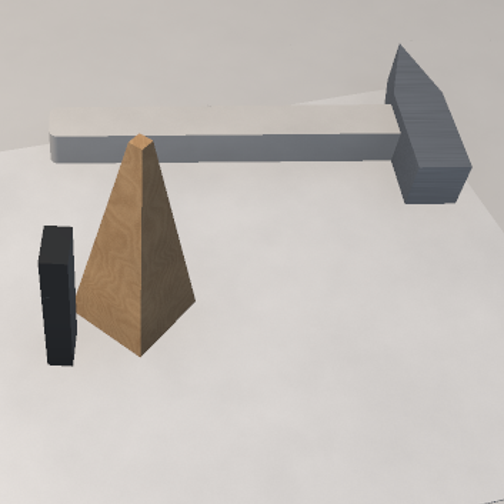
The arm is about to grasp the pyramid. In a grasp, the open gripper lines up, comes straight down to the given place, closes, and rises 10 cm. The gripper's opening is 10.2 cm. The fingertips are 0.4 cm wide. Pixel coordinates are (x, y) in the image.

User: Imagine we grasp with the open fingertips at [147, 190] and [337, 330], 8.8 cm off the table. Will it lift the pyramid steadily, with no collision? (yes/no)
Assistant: no
